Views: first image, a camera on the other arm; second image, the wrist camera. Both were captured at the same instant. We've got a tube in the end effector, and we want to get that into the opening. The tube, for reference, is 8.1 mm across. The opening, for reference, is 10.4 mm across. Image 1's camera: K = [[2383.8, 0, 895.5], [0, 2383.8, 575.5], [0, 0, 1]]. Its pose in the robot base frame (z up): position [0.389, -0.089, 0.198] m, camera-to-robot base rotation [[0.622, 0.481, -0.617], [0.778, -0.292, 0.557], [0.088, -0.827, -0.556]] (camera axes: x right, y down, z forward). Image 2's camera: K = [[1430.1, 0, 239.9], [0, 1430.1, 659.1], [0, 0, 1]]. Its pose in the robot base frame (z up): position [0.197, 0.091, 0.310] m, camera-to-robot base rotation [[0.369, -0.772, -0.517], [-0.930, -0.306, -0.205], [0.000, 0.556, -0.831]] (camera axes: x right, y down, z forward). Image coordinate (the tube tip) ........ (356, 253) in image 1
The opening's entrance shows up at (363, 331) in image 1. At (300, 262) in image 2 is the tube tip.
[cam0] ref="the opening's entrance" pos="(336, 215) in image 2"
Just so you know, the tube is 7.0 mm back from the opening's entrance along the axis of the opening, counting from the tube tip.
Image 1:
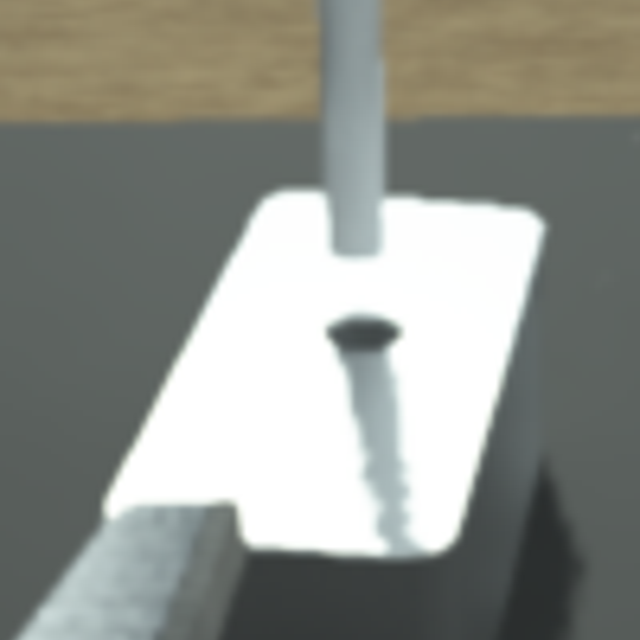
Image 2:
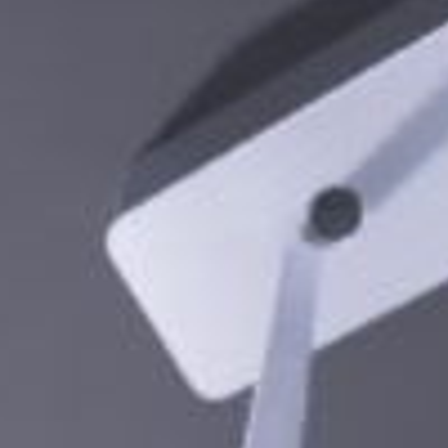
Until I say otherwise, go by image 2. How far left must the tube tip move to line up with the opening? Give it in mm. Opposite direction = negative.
-7.9
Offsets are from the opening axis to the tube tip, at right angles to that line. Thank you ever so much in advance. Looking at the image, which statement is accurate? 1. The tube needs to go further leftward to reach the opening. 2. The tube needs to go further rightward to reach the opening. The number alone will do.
2
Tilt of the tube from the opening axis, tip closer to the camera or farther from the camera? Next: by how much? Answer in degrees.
3 degrees closer
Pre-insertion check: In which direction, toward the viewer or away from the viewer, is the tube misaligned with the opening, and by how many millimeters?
Away from the viewer, 5.4 mm
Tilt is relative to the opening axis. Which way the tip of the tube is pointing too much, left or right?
It points too much to the right.
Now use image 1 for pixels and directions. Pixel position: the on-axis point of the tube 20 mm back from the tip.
(352, 111)
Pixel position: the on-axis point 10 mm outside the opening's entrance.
(360, 265)
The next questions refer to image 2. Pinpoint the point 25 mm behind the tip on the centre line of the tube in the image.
(292, 318)
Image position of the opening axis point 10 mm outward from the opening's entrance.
(339, 231)
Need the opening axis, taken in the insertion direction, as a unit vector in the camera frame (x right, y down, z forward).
[0.00, -0.56, 0.83]
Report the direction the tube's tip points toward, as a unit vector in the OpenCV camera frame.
[0.09, -0.60, 0.79]
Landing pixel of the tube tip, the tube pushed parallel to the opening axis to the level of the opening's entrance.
(299, 250)
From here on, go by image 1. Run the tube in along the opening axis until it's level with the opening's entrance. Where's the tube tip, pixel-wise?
(358, 298)
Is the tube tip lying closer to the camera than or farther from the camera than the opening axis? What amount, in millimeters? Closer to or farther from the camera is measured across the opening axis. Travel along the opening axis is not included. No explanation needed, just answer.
9.5 mm farther
